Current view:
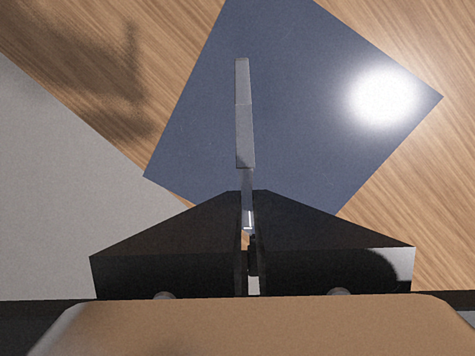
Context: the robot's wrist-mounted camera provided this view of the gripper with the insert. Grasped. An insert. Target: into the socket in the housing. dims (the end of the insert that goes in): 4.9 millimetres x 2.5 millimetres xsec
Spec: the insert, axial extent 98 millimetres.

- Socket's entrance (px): x=257, y=236
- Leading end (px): x=248, y=235
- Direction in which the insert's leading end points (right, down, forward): [0.04, 0.97, 0.23]
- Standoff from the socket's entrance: 1.5 mm
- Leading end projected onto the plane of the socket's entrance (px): x=248, y=237
